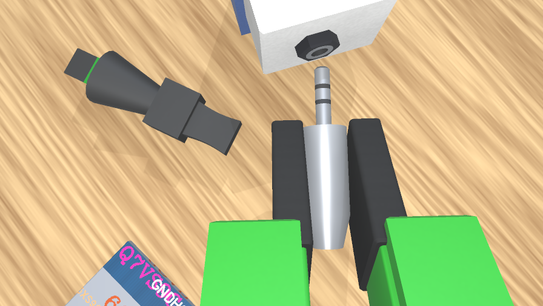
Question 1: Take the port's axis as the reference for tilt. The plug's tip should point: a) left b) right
a
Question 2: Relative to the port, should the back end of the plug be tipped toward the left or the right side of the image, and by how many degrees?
Toward the right side, 15.3 degrees
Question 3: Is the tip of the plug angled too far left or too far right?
Too far right
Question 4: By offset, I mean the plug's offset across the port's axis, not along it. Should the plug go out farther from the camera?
No
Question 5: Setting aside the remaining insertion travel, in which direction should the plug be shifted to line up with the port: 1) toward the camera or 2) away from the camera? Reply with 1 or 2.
1
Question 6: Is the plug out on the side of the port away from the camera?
Yes
